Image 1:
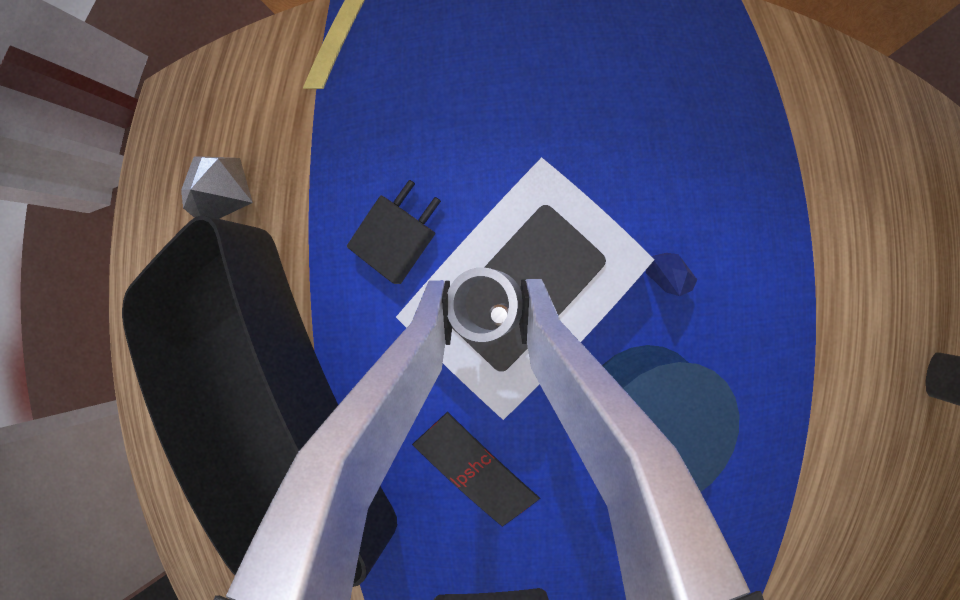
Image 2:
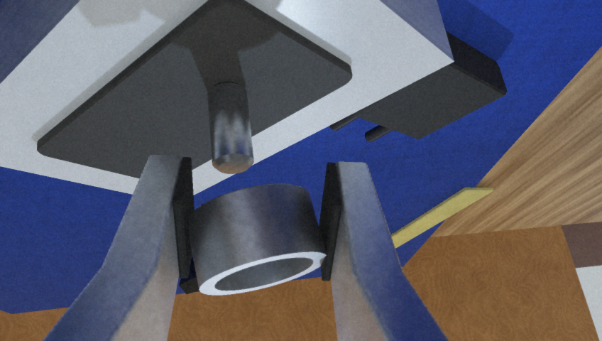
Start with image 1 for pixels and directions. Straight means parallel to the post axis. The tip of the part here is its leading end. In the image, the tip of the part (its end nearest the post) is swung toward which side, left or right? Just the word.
right
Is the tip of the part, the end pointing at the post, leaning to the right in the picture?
Yes
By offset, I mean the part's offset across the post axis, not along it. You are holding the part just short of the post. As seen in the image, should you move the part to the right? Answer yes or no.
Yes
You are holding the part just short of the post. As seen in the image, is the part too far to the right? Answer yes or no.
No
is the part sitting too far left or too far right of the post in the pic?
too far left
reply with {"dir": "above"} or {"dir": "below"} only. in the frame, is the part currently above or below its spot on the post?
{"dir": "above"}
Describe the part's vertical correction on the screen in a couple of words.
Move it down
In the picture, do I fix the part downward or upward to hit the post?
Fix it downward in the picture.
